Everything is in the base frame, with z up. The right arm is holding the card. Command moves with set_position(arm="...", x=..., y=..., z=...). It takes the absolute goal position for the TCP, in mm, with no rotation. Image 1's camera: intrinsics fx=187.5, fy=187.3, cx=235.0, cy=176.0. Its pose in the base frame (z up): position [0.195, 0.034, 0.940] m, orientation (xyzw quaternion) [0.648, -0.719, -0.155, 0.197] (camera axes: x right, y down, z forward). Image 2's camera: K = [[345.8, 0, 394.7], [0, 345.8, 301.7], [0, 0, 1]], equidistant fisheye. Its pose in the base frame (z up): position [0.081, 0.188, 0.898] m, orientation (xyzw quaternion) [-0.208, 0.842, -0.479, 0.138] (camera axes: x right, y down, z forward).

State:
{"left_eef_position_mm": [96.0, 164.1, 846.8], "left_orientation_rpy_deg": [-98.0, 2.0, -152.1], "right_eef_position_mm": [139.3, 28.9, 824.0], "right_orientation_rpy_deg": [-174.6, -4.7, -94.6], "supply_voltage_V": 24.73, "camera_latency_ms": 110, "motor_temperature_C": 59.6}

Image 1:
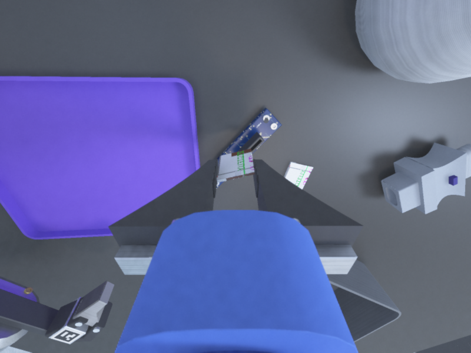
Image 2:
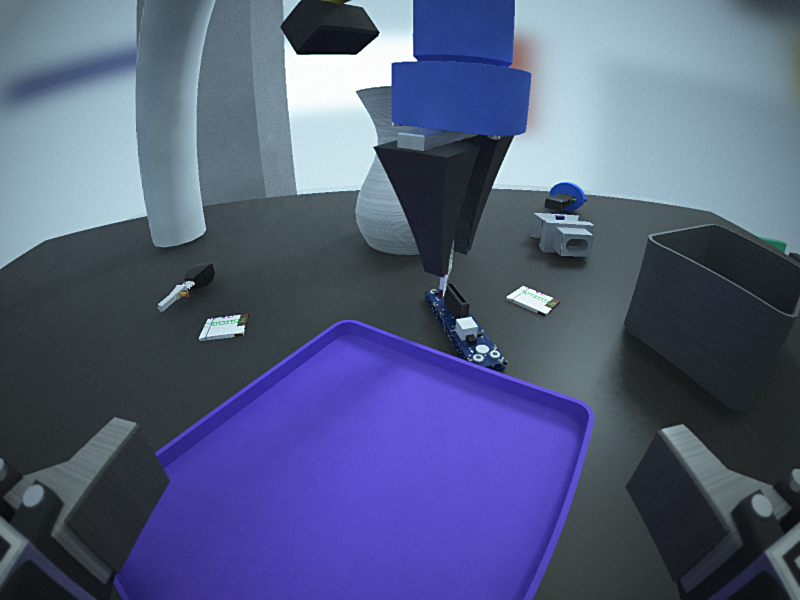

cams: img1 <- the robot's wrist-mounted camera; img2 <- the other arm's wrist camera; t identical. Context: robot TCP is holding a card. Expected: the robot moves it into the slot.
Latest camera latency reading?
110 ms

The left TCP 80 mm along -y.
set_position(arm="left", x=96.0, y=84.1, z=846.8)
